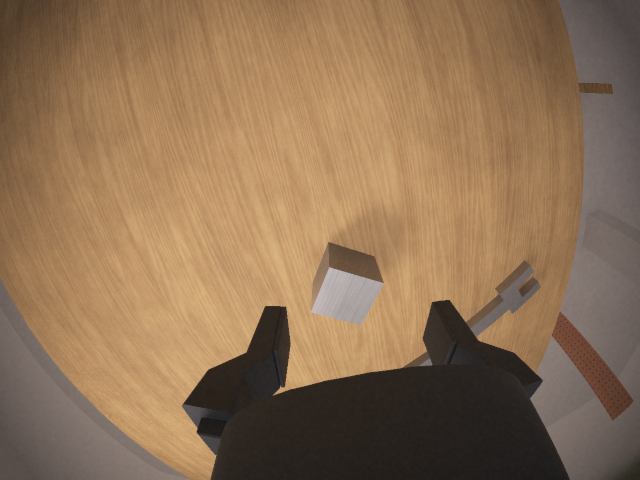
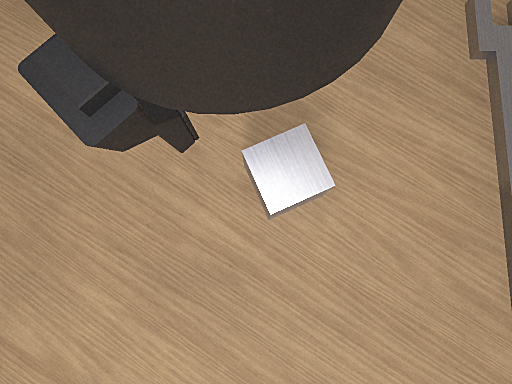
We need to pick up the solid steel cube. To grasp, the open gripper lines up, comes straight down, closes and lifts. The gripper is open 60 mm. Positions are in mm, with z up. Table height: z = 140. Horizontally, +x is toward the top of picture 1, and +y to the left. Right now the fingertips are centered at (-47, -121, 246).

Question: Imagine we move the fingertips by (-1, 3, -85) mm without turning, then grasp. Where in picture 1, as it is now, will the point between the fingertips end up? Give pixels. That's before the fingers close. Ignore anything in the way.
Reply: (340, 243)

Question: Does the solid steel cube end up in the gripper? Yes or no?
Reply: No

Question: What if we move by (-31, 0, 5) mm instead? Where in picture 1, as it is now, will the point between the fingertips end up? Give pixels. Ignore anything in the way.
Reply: (355, 378)

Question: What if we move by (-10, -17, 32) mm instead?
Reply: (410, 398)
